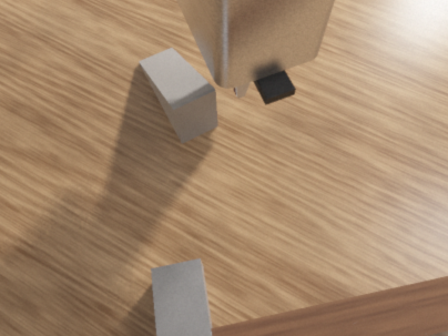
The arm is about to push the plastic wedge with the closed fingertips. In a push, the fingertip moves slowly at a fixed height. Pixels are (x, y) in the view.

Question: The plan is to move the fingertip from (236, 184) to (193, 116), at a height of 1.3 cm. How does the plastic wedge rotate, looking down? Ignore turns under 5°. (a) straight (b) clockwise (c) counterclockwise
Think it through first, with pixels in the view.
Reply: In the view, it goes mostly up.
The center of mass is at (181, 93).
The push's line passes through the center of mass.
Pushing up, through the center of mass, slides it with almost no turn.
Answer: a
